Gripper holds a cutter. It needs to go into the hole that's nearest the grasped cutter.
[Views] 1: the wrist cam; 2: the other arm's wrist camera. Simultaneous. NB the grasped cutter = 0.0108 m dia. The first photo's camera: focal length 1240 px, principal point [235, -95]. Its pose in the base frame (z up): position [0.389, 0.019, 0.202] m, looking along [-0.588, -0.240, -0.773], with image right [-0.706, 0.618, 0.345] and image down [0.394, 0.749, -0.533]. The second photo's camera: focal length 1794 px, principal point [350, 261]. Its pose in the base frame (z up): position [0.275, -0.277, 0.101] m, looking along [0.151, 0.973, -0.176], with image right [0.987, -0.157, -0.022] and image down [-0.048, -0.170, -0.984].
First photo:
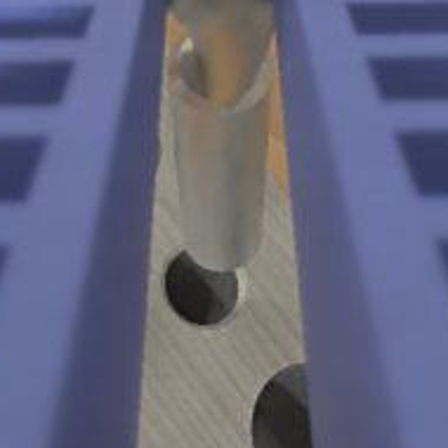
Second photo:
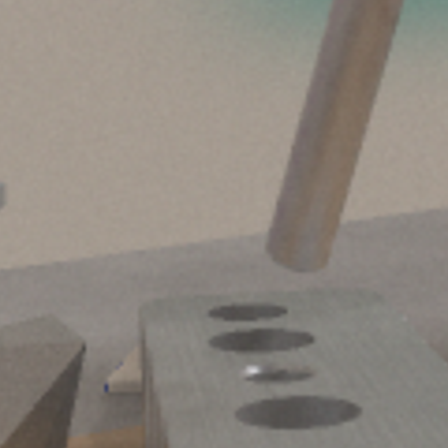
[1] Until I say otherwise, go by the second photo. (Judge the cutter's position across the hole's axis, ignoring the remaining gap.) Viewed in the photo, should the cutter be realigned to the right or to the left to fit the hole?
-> Left

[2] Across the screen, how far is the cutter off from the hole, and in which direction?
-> 3.2 mm to the right

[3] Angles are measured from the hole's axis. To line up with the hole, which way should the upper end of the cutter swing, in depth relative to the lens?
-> Away from the lens

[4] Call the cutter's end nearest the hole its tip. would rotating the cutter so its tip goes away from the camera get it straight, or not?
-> no

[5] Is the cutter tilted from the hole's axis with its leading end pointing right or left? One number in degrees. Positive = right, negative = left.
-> -16.1

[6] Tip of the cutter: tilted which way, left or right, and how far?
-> 16.1° to the left

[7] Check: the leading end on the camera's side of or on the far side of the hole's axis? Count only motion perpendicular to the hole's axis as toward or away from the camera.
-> camera's side
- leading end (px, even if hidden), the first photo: [222, 234]
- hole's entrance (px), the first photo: [204, 283]
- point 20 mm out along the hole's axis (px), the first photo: [252, 239]
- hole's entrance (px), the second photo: [278, 373]
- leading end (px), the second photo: [294, 261]
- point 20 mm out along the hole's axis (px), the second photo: [274, 256]
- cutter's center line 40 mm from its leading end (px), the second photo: [359, 32]
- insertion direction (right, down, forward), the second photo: [0.02, 0.98, 0.18]
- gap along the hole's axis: 19.5 mm
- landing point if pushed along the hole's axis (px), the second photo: [297, 376]
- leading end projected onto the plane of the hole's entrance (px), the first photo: [177, 278]

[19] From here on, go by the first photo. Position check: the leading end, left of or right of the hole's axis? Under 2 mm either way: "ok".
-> left

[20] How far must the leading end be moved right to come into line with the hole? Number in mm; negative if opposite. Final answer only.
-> 4.1
